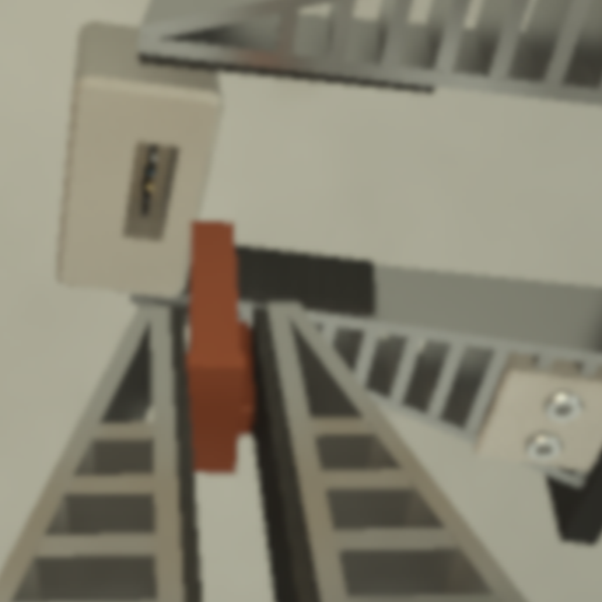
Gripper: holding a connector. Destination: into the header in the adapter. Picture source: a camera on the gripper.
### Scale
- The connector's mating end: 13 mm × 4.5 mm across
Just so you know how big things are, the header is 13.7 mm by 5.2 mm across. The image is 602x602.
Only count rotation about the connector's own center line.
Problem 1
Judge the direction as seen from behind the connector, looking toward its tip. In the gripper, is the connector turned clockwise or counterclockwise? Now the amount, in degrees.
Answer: 0 degrees
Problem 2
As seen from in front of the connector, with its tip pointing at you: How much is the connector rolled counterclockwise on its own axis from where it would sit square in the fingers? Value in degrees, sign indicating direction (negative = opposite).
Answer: 0
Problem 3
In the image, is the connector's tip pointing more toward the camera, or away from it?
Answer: away
